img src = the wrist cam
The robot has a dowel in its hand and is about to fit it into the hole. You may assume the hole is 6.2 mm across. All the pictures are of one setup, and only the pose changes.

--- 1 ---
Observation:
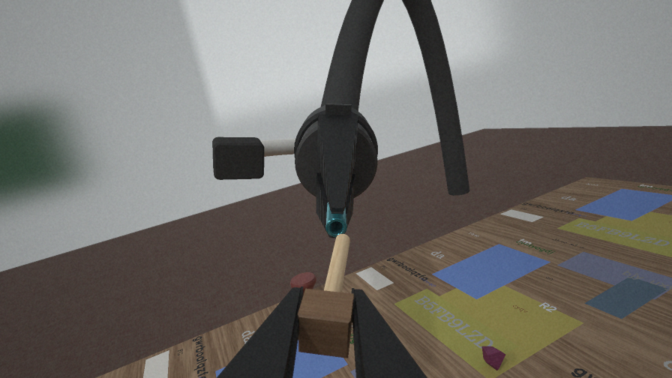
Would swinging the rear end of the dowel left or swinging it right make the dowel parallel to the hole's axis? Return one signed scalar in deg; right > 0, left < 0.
+8

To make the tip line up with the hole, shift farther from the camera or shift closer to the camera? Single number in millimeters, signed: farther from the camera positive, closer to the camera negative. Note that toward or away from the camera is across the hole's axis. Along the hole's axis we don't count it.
+0.3

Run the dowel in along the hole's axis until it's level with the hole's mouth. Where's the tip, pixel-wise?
(342, 227)

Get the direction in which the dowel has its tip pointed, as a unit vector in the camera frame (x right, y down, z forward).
[0.13, -0.42, 0.90]

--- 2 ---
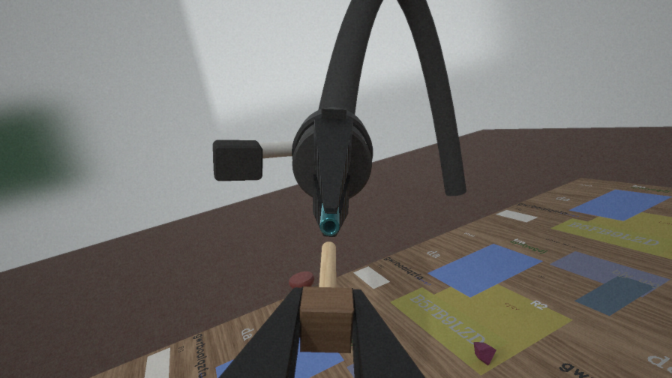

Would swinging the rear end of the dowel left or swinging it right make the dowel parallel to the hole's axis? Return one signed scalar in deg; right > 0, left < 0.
0

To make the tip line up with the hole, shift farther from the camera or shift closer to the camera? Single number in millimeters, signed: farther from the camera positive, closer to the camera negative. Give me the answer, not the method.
0.0

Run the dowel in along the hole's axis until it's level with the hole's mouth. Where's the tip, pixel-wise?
(329, 227)

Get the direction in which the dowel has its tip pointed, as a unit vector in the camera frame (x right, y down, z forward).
[0.00, -0.32, 0.95]

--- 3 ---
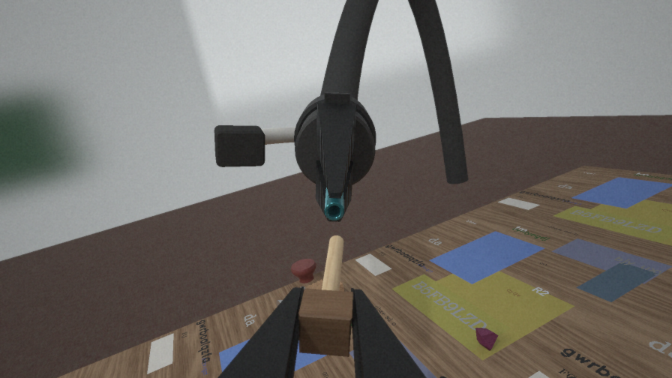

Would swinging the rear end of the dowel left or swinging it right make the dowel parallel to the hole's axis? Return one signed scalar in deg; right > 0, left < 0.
+4

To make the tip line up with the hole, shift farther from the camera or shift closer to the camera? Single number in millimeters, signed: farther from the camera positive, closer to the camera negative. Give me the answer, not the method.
-3.8

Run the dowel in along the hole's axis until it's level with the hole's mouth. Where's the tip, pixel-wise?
(336, 219)

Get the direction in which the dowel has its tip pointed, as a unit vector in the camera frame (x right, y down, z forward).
[0.07, -0.40, 0.91]

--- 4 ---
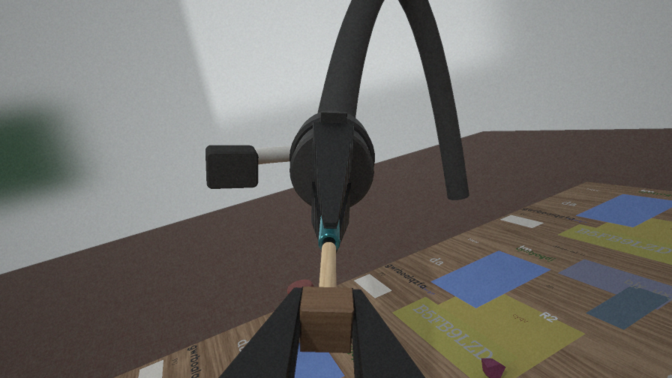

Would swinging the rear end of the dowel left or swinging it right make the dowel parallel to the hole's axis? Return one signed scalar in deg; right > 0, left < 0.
0

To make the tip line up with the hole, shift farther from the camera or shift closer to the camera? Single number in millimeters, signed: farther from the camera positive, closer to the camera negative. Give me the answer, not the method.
0.0

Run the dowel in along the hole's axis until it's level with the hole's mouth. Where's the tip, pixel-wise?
(329, 243)

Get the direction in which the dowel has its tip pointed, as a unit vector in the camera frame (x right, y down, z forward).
[0.00, -0.31, 0.95]

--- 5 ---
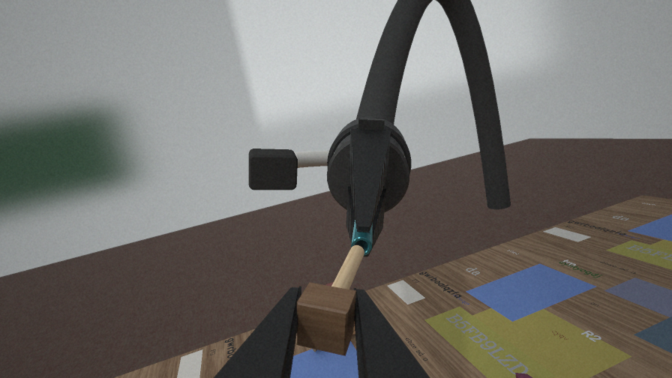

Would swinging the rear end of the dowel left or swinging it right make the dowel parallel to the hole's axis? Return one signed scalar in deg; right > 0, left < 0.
+9

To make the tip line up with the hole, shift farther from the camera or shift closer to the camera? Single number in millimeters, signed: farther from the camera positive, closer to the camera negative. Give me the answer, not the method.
+3.2

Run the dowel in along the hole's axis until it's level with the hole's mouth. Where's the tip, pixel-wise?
(358, 240)

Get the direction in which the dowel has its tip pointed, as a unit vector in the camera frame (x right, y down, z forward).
[0.26, -0.28, 0.93]

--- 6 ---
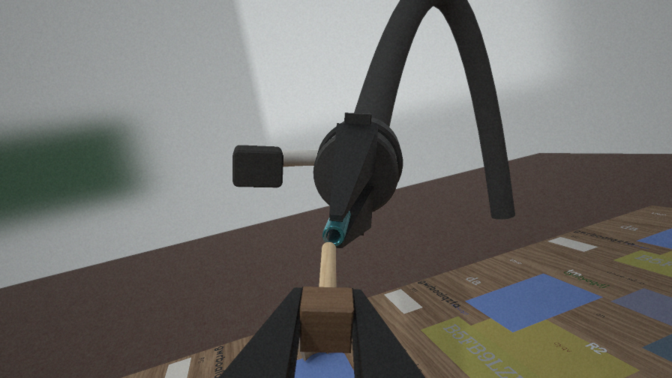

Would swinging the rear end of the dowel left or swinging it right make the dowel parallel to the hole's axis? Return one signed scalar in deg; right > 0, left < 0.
-8

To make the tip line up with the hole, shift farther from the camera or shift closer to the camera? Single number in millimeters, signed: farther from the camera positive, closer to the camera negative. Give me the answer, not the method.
-5.3

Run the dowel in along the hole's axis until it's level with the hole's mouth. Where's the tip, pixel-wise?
(329, 247)

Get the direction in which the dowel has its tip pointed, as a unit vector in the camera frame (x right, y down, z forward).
[0.00, -0.31, 0.95]

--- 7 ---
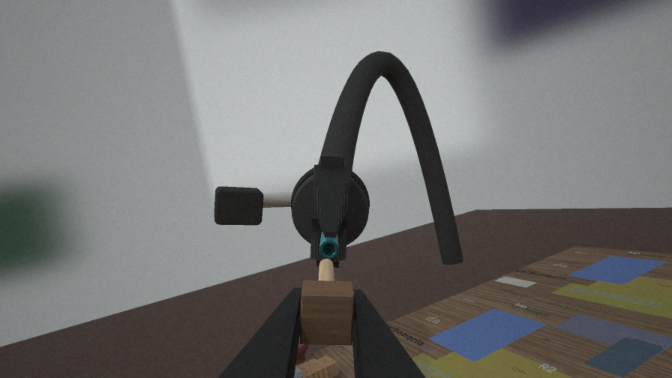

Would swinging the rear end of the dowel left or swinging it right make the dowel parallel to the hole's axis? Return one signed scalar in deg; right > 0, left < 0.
-1

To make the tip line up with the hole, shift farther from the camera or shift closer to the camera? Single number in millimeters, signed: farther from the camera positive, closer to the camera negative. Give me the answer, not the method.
-1.0

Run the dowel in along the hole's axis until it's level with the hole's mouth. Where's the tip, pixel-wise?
(326, 251)

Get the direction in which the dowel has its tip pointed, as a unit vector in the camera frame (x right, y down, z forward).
[-0.03, -0.09, 1.00]
